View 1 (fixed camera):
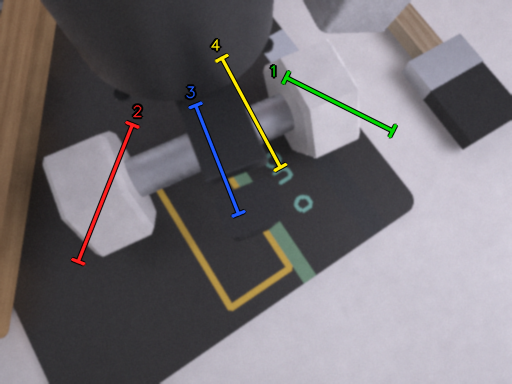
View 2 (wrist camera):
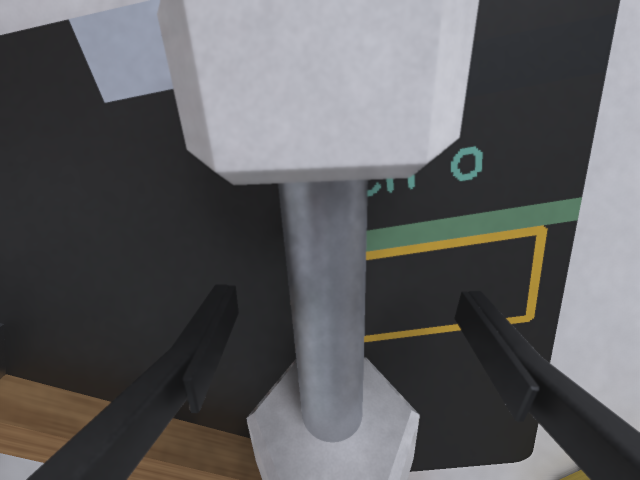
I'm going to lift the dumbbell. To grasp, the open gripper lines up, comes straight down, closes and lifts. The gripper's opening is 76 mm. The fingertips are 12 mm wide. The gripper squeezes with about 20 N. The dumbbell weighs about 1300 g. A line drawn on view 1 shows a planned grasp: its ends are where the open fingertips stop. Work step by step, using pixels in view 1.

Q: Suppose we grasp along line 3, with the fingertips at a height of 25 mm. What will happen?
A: Open fingertips: (195, 105) and (238, 213)
Way in: clear.
The fingers overlap it by 17 mm from their tips.
Width at the pads: 24 mm
Once gripped, the pads press on it head-on.
Weight: about 1300 g
Center of mass: (211, 144), 0 mm horizontally from the middle of where it's gripped
The pads can hold that.
Answer: It's held firmly, and lifts cleanly.
